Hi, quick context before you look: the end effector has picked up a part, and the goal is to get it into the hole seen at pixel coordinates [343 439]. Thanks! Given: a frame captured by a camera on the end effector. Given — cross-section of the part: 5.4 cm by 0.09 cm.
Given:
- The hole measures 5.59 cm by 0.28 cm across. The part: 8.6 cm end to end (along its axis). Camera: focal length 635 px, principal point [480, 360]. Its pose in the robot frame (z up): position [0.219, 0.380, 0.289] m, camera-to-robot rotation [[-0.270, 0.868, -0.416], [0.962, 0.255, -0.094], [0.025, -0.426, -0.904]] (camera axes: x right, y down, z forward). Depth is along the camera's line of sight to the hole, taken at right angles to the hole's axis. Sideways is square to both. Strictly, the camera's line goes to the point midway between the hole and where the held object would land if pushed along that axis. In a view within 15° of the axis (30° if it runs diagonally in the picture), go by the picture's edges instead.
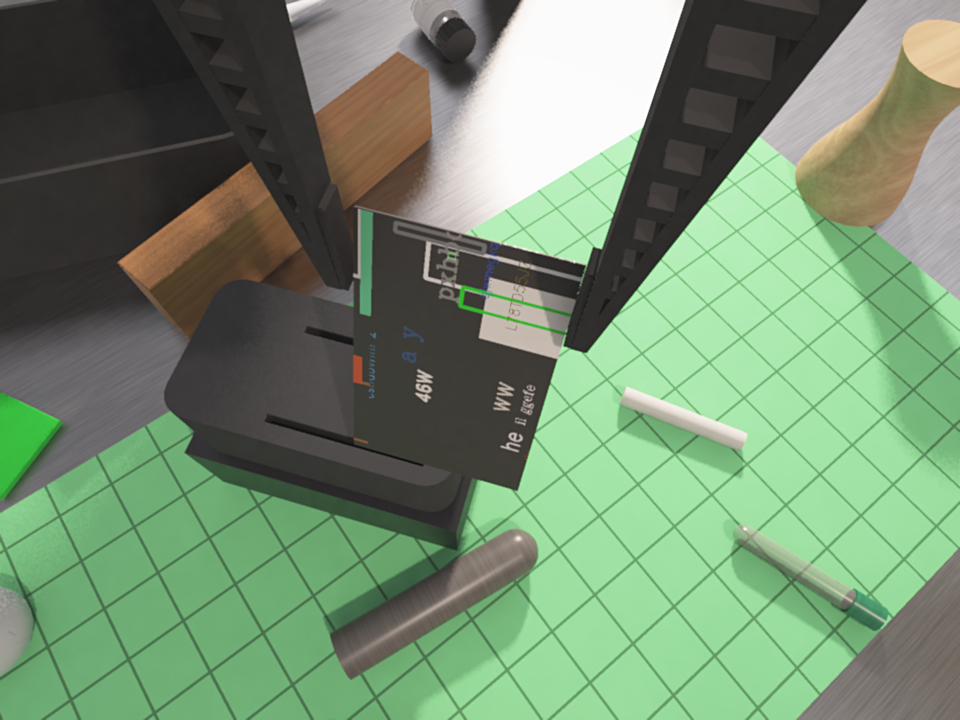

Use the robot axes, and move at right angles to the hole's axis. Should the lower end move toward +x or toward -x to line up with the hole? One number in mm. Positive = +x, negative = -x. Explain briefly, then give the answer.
Move to the right ≈ -24.5 mm, along [-0.62, 0.79, 0.00]
Move away from the viewer ≈ 21.9 mm, along [-0.79, -0.62, 0.00]
x: -24.5 × -0.62 + 21.9 × -0.79 = -2.1 mm
Final answer: -2.1
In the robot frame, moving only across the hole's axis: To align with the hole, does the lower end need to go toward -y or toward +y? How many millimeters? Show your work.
Move to the right ≈ -24.5 mm, along [-0.62, 0.79, 0.00]
Move away from the viewer ≈ 21.9 mm, along [-0.79, -0.62, 0.00]
y: -24.5 × 0.79 + 21.9 × -0.62 = -32.9 mm
Final answer: -y, 32.9 mm
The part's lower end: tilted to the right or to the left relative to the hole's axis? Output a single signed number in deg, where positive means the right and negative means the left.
-14
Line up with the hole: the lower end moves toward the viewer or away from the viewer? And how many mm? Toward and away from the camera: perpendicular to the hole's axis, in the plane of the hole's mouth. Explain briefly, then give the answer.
Lower end at [435, 466], hole at [343, 439]
Gap along the axis ≈ 7.3 mm
Pushed straight in, it lands at [436, 472]
Its miss has a component of 63.7 px toward the viewer
Scale that way ≈ 2.91 px/mm
Offset = 63.7 / 2.91 = 21.9 mm
Final answer: away, 21.9 mm
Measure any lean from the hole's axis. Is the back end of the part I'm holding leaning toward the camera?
No.
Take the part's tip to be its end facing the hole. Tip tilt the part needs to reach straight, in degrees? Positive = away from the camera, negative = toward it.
+17°
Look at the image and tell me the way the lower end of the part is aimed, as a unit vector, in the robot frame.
[0.37, -0.01, -0.93]
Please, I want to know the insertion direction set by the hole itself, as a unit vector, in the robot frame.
[0.00, 0.00, -1.00]
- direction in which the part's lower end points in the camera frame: [-0.13, 0.72, 0.68]
